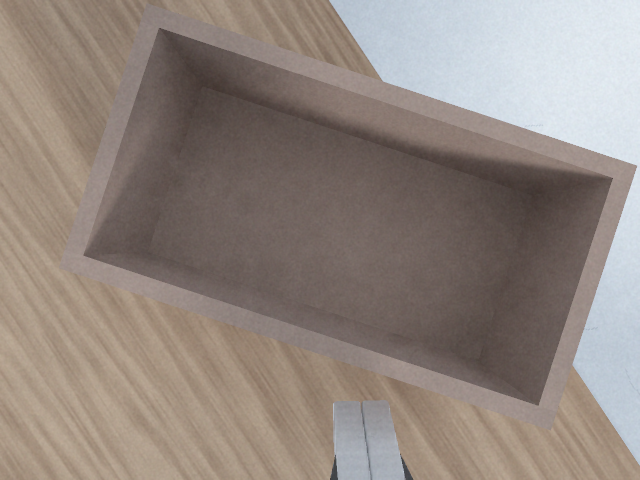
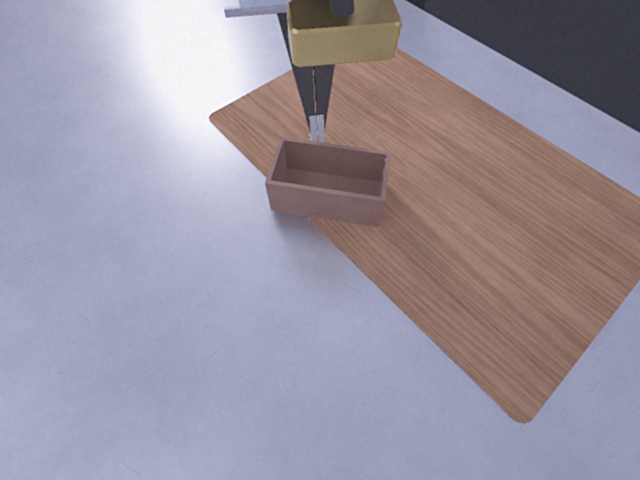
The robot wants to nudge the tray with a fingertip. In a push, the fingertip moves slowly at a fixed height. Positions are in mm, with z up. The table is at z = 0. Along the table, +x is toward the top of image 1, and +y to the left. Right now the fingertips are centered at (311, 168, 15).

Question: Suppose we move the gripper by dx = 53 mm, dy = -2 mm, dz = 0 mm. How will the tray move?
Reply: It slides, and turns counterclockwise by about 25° (seen from above).

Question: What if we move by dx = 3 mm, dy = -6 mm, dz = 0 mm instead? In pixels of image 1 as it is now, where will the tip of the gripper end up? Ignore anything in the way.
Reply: (384, 409)

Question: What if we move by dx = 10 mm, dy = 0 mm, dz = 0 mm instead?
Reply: (359, 378)
